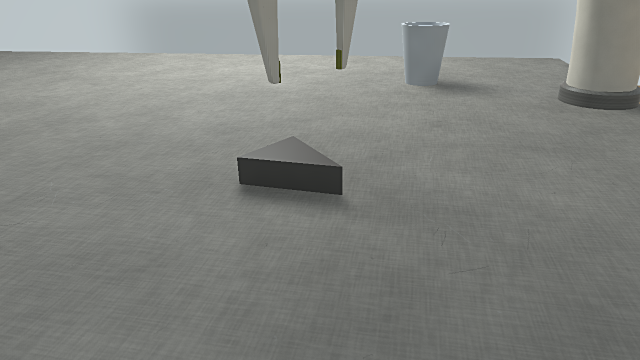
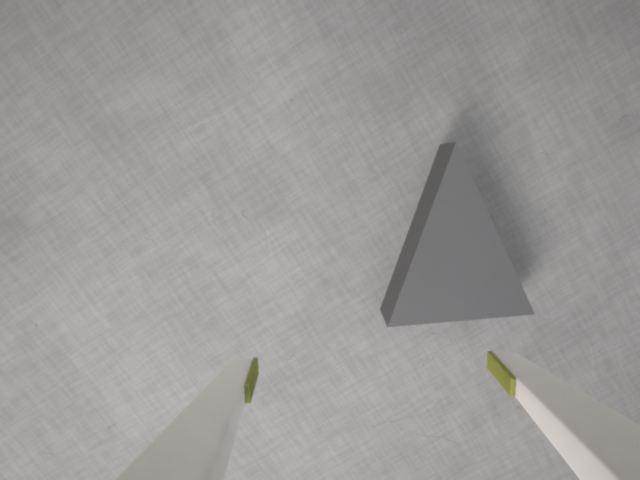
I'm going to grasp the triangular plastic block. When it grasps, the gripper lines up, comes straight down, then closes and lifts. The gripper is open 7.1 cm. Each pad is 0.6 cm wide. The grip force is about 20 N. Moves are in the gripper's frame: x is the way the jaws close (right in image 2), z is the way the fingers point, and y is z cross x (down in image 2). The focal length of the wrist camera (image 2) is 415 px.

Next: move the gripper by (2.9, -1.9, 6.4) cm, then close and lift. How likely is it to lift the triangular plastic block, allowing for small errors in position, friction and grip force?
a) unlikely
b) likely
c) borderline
c

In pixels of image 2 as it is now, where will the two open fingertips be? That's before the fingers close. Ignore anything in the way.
(338, 257) and (494, 253)

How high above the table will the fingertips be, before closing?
0.9 cm

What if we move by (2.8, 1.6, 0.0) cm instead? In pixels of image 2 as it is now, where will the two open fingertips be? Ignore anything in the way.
(349, 408) and (572, 402)

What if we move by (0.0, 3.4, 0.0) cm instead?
(264, 461) and (481, 455)
